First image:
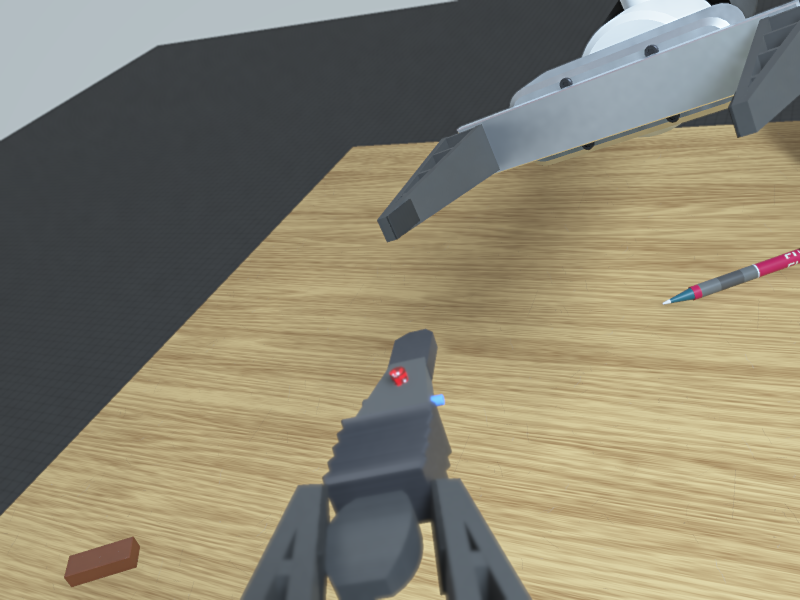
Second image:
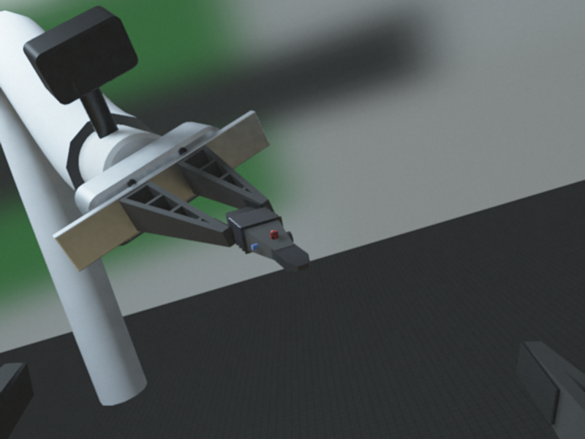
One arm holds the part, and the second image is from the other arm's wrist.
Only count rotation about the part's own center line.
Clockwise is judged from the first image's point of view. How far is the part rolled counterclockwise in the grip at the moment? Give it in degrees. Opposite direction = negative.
+17
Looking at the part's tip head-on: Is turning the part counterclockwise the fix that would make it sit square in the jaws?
Yes
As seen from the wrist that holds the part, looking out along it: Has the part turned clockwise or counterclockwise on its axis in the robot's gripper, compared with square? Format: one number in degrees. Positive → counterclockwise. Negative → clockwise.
+17
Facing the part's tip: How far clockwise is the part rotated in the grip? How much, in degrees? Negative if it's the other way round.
+17
